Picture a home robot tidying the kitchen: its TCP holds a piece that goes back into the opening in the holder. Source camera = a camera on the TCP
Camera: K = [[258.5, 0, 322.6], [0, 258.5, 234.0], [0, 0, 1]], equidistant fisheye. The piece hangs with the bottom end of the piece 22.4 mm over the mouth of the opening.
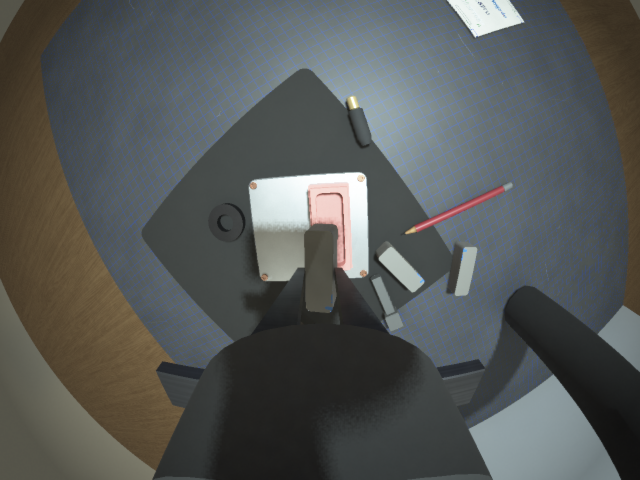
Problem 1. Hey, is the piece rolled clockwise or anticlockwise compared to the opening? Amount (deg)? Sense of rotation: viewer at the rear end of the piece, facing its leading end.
Clockwise, 4°

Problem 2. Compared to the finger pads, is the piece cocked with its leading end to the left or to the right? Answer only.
Right

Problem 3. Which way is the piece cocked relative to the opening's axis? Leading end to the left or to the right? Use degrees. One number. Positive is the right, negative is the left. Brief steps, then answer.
Leading end at [324, 262]
20 mm back along its center line: [318, 273]
If it were straight, that would be at [323, 274]
The difference has a component of 5.0 px to the left
At about 1.59 px/mm, that's 5.0 / 1.59 = 3.1 mm
Its rear end leans asin(3.1 / 20) = 9° that way, so its leading end points to the right
Answer: 9

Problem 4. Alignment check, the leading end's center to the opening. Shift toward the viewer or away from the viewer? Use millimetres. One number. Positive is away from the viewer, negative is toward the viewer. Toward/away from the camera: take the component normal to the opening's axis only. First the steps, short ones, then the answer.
Leading end at [324, 262], opening at [331, 231]
Gap along the axis ≈ 22.4 mm
Pushed straight in, it lands at [325, 252]
Its miss has a component of 21.9 px away from the viewer
Scale that way ≈ 1.24 px/mm
Offset = 21.9 / 1.24 = 17.7 mm
Answer: -17.7

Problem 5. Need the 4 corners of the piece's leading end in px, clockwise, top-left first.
[311, 223], [338, 224], [336, 299], [312, 297]

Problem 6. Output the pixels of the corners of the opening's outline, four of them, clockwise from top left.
[315, 193], [342, 192], [345, 266], [320, 267]

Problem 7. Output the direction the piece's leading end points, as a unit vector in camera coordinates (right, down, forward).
[0.19, -0.24, 0.95]

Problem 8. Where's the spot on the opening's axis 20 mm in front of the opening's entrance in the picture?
[331, 237]
